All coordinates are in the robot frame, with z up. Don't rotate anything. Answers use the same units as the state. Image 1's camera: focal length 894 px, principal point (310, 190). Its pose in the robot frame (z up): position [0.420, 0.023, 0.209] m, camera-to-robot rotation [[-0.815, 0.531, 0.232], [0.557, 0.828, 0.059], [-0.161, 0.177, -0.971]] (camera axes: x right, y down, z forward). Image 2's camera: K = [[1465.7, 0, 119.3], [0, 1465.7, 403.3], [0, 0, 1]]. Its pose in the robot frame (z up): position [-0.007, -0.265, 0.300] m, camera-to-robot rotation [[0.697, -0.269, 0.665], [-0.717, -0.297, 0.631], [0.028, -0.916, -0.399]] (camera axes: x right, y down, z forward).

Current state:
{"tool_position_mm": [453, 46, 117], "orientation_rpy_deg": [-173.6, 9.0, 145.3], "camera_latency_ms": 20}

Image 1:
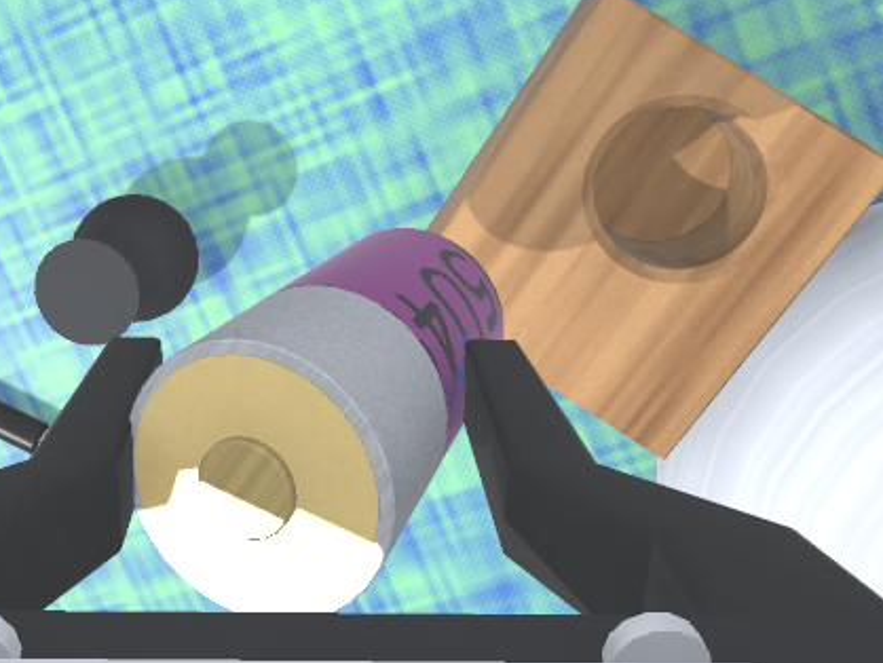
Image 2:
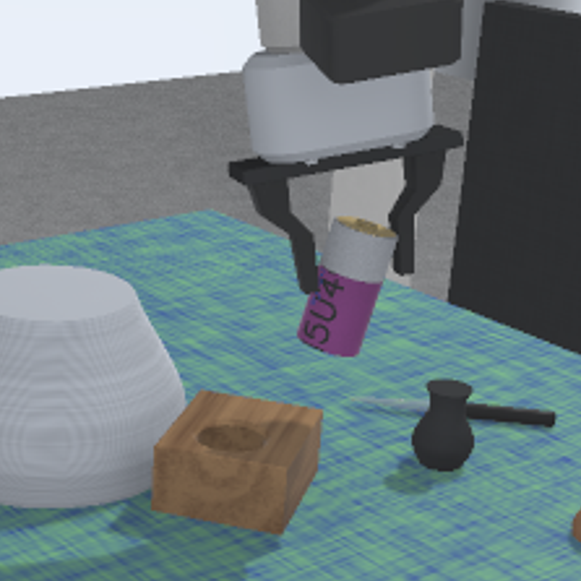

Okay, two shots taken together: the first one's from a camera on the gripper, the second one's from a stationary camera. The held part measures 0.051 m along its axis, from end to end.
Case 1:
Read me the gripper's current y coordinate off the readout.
46 mm
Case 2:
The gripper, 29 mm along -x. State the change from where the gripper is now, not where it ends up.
[-29, 0, 0]
